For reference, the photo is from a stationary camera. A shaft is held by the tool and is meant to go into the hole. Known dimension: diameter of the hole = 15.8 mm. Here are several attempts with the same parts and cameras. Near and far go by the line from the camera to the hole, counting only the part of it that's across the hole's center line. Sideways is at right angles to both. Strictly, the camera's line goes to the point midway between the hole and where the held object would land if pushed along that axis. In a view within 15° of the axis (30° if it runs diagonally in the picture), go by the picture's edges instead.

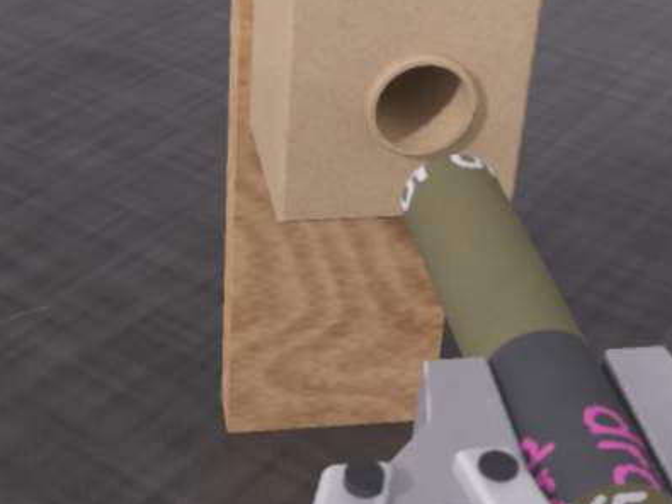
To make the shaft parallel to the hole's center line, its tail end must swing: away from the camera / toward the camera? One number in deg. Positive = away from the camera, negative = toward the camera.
0.0
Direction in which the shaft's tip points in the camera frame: [-0.13, -0.53, 0.84]

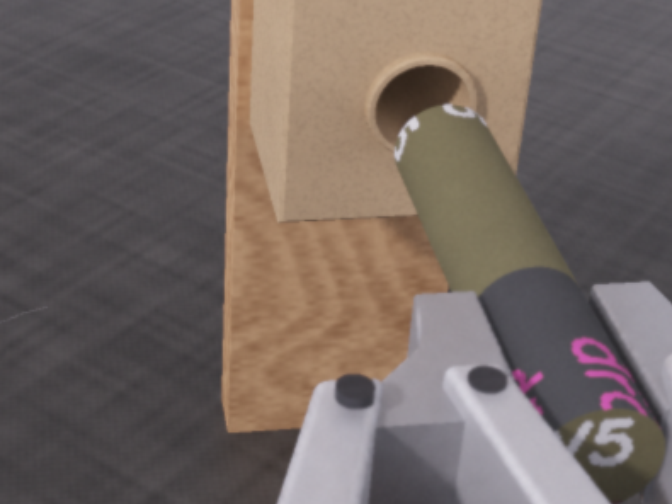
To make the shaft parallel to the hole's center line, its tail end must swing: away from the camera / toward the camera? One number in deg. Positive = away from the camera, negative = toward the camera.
0.0
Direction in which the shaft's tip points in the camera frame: [-0.13, -0.53, 0.84]

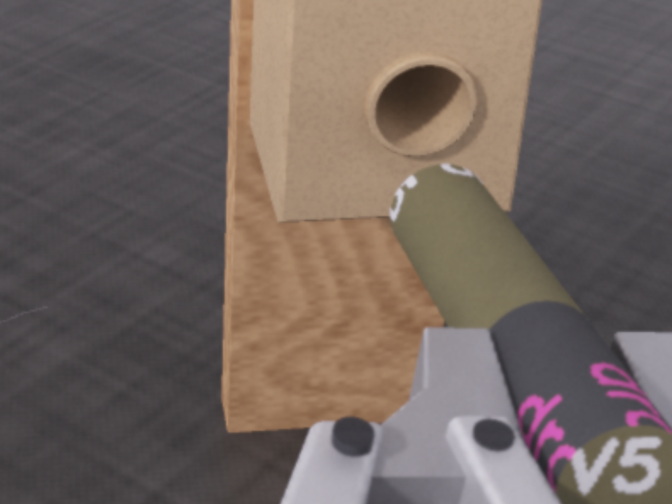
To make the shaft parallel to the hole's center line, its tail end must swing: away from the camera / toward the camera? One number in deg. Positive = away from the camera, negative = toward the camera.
6.6
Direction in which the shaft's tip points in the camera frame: [-0.14, -0.41, 0.90]

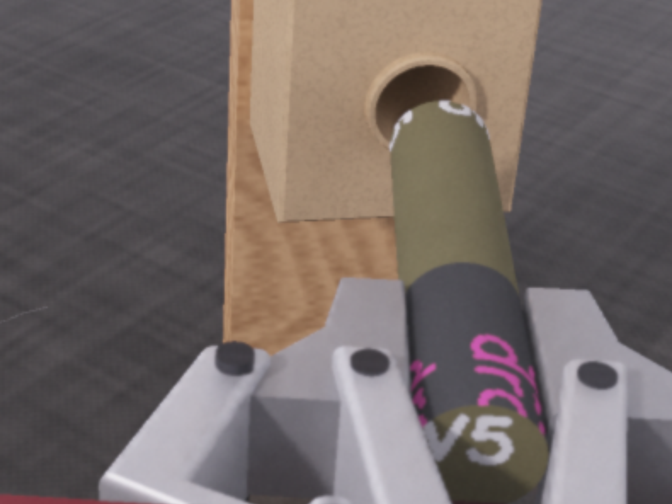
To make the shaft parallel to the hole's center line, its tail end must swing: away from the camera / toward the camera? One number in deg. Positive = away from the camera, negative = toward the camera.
5.4
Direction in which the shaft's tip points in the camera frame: [0.06, -0.53, 0.85]

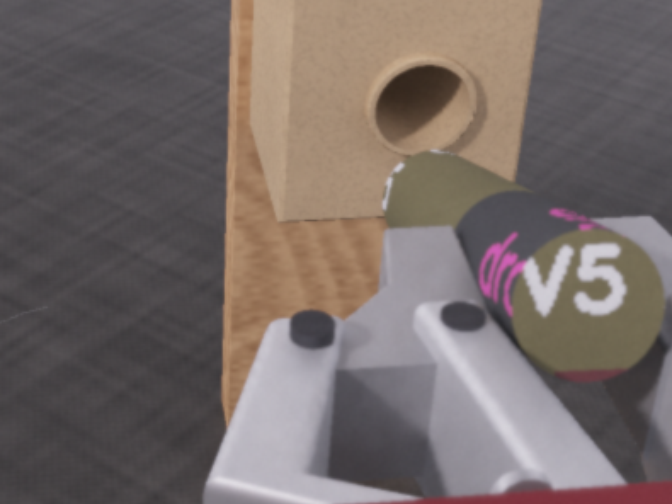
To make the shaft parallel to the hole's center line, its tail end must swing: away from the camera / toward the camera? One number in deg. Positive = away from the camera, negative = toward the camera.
22.4
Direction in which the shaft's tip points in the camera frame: [-0.07, -0.16, 0.99]

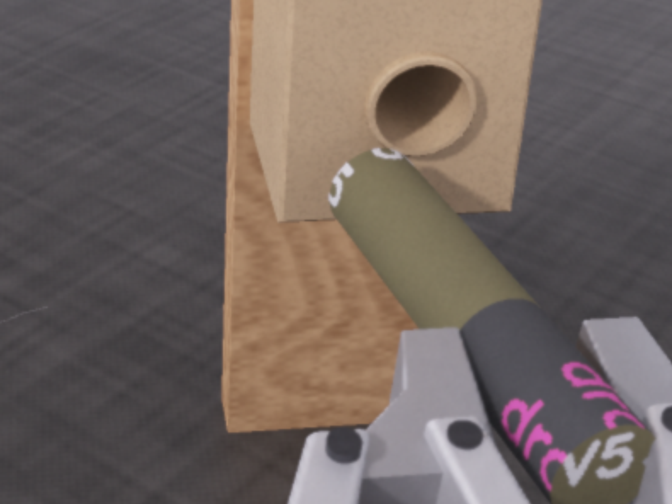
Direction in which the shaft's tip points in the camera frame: [-0.33, -0.51, 0.80]

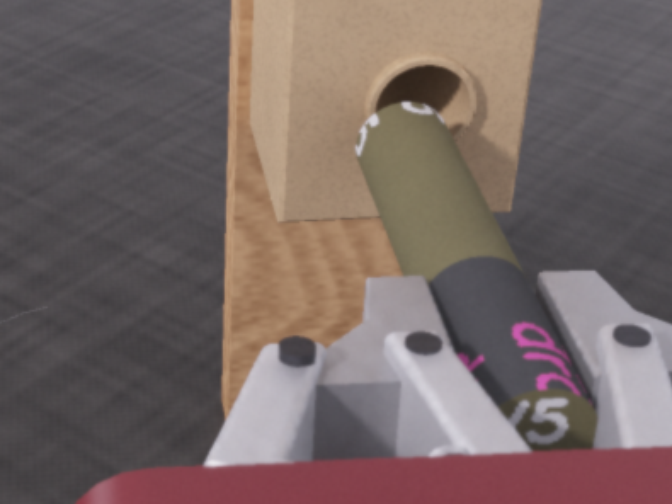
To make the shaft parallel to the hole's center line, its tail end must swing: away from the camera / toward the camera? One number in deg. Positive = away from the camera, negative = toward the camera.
0.0
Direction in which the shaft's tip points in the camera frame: [-0.13, -0.53, 0.84]

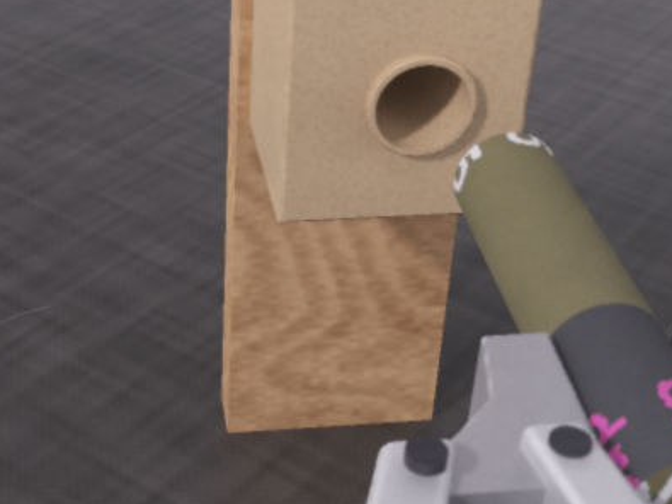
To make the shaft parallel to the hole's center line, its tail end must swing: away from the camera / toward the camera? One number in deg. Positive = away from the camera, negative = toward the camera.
2.4
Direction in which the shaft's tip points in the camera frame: [-0.10, -0.50, 0.86]
